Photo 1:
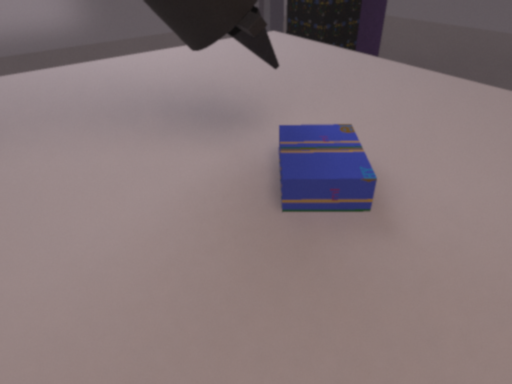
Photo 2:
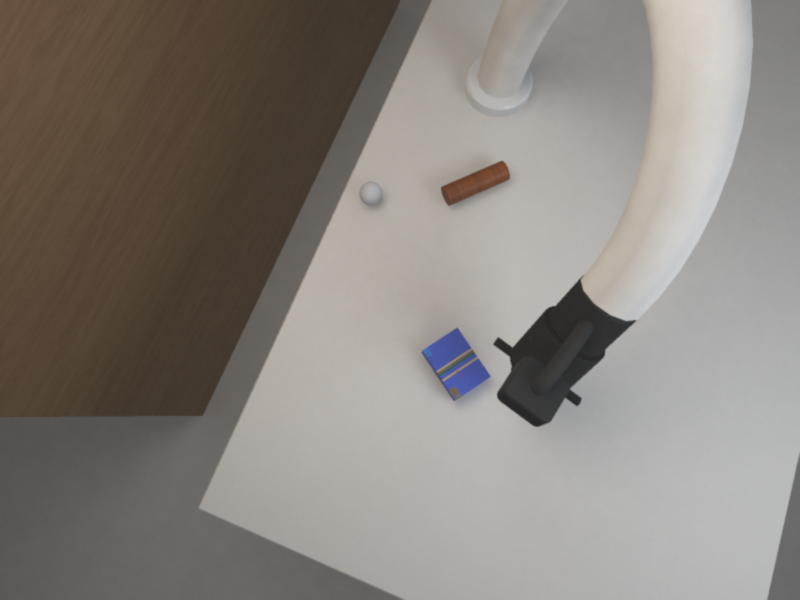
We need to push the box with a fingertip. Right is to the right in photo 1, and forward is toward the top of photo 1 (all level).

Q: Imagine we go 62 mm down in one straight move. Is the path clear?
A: No.
